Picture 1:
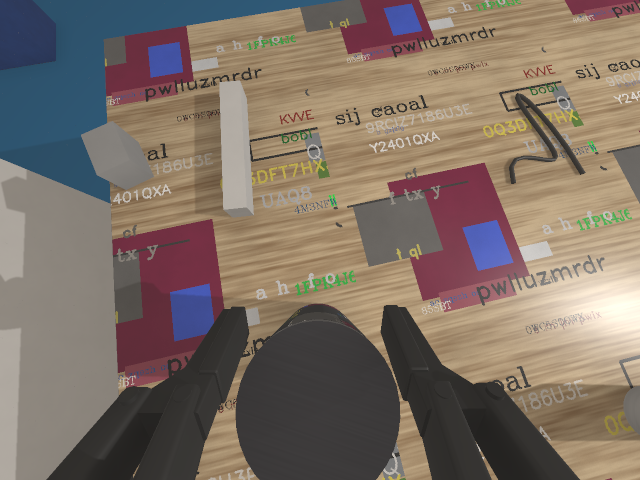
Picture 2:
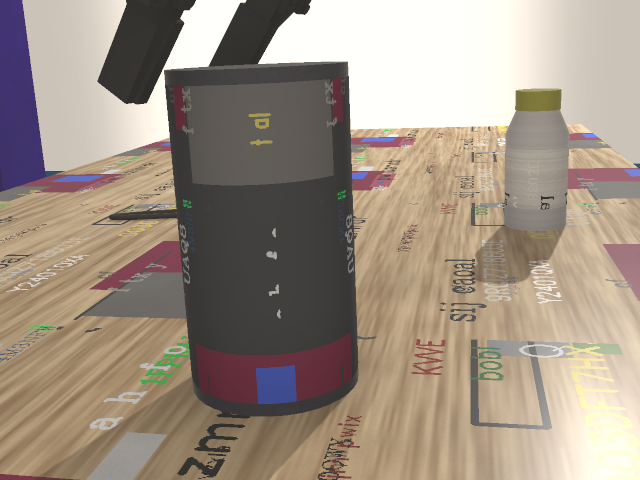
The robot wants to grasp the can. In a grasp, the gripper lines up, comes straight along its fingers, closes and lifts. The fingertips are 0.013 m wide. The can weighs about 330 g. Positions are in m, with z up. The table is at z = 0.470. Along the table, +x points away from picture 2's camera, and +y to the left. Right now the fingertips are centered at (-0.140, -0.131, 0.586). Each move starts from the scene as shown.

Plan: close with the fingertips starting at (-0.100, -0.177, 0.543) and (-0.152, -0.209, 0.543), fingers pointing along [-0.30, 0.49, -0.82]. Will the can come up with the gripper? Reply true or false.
false

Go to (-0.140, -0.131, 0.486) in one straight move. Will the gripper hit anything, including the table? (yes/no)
yes
